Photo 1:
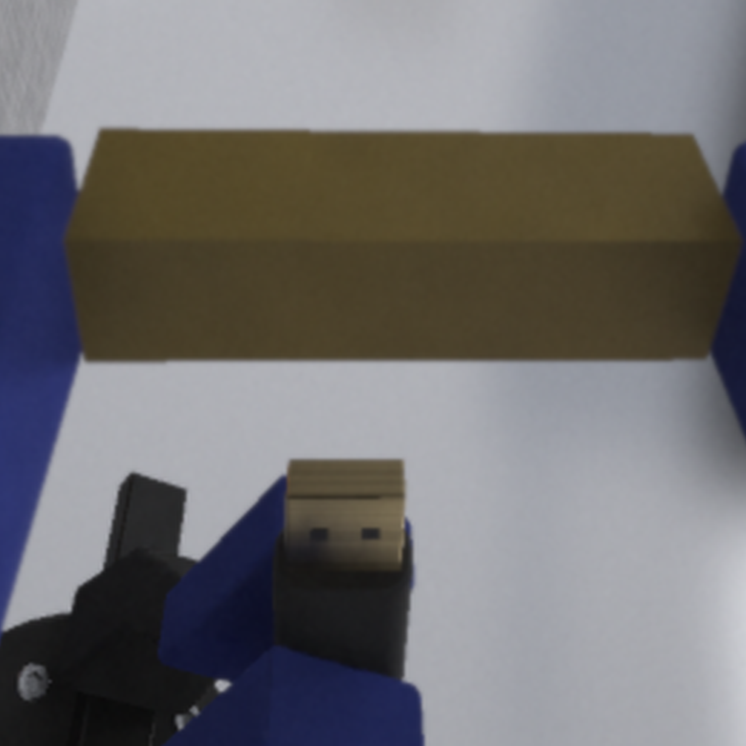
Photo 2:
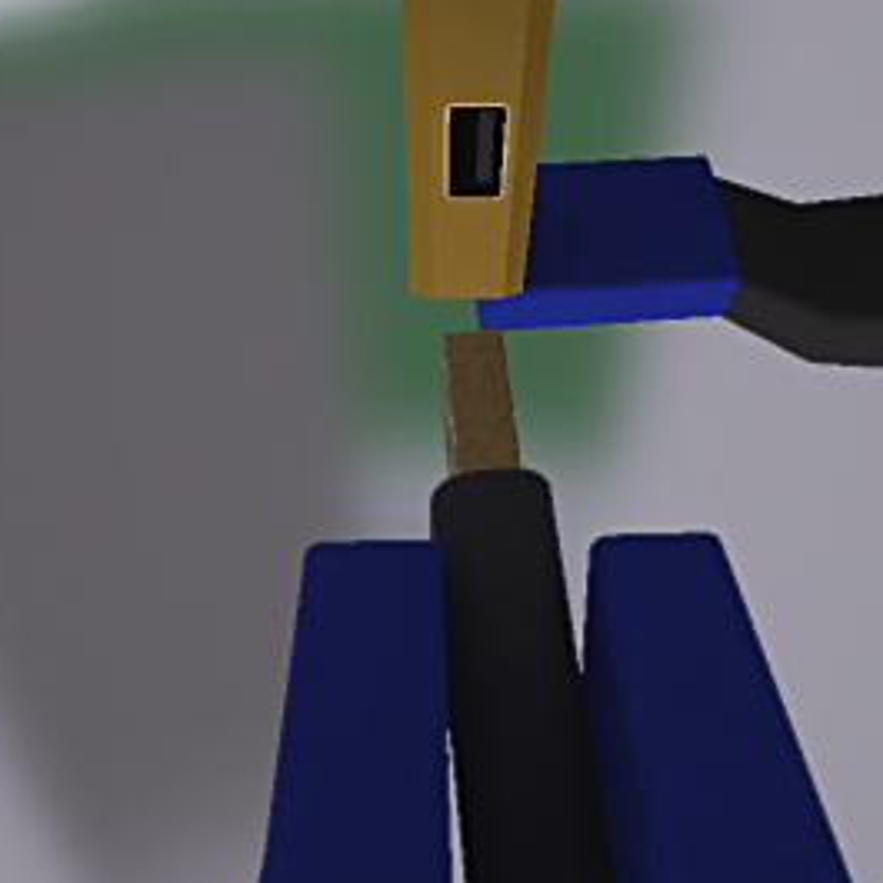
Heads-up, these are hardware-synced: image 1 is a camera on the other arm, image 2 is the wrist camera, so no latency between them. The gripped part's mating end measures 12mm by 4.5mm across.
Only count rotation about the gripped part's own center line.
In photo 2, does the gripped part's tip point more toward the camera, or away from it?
Away
